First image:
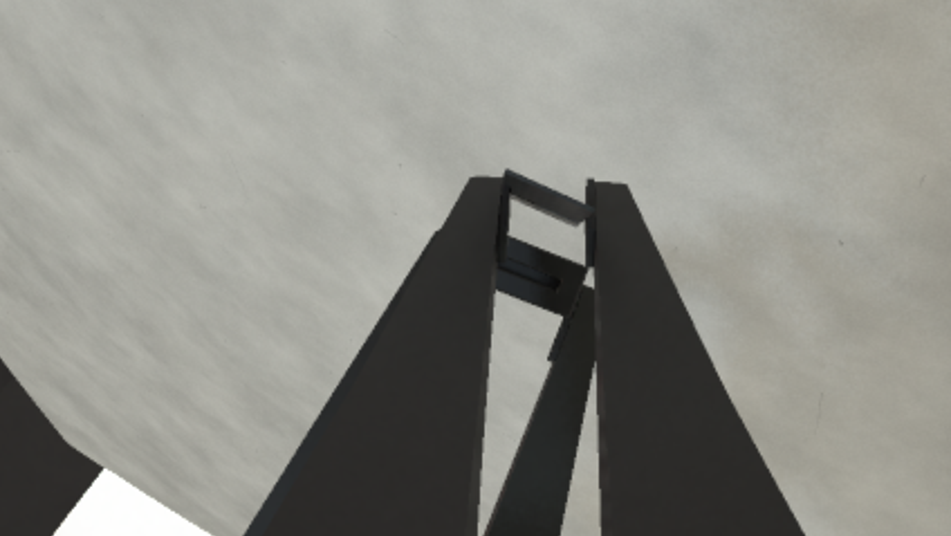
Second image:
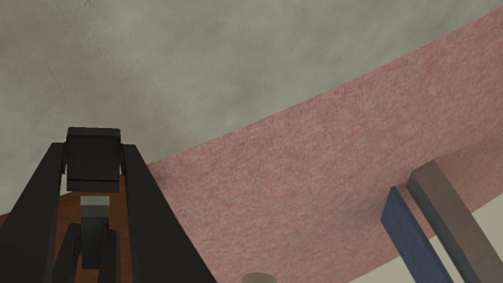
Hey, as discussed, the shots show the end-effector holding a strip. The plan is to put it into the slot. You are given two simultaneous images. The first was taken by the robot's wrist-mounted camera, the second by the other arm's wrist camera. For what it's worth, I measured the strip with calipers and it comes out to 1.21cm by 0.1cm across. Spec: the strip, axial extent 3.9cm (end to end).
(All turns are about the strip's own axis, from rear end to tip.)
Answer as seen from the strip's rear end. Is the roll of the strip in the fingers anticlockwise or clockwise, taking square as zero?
clockwise
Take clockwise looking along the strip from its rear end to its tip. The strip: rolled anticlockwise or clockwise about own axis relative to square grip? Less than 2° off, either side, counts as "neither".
clockwise
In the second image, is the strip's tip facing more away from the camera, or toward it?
toward
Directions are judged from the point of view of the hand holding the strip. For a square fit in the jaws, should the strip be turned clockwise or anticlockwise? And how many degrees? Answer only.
21.7° anticlockwise
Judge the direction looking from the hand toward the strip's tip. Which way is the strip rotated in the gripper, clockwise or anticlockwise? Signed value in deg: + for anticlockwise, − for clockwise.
-21.7
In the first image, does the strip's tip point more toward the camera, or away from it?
away
